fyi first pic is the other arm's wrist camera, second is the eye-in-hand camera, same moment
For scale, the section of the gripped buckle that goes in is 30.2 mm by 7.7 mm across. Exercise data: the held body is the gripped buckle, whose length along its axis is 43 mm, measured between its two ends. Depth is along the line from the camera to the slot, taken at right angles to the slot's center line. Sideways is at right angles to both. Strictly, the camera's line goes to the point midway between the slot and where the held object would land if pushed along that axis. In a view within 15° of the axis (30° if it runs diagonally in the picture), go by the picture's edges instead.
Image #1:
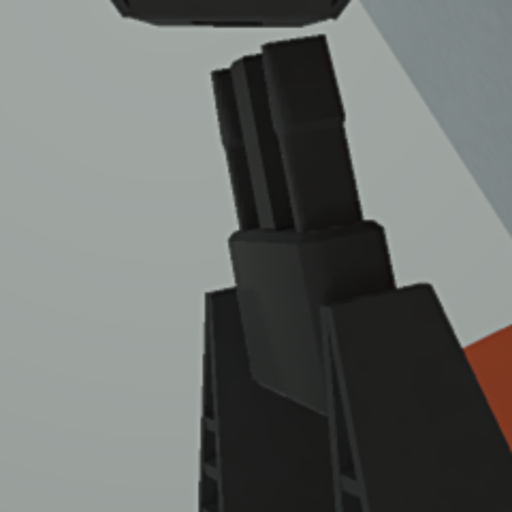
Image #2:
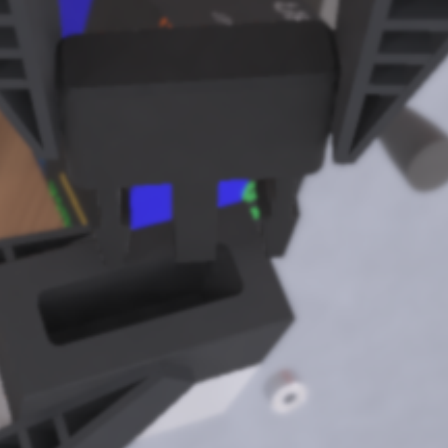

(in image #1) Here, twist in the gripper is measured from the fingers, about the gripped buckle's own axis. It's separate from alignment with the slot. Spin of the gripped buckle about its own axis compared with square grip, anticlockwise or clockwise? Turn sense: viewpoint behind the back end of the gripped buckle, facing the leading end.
Anticlockwise
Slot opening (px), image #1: (229, 24)
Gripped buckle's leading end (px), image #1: (263, 54)
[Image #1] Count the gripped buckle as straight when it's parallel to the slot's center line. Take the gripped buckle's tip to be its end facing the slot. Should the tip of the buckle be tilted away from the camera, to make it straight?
No
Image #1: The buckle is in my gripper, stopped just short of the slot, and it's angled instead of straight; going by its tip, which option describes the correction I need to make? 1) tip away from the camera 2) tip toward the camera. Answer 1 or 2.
2
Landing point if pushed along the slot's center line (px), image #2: (188, 250)
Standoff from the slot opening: 3.8 mm
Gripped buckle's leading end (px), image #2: (193, 241)
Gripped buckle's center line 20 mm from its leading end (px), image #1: (293, 209)
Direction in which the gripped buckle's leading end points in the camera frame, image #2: [0.04, 0.60, 0.80]
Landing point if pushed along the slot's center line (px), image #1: (263, 25)
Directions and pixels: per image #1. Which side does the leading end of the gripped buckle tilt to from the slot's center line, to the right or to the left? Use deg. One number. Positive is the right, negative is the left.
-11
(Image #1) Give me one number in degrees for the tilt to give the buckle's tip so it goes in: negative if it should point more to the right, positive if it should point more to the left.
-11°
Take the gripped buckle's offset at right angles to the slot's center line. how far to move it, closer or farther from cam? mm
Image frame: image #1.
closer, 9.4 mm
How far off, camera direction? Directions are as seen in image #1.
9.4 mm too far from the camera.
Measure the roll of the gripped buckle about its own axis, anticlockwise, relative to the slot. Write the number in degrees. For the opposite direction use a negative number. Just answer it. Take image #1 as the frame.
-16
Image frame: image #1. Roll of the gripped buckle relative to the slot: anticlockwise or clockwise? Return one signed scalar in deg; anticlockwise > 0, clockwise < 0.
-16
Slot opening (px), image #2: (141, 292)
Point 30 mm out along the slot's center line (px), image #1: (228, 273)
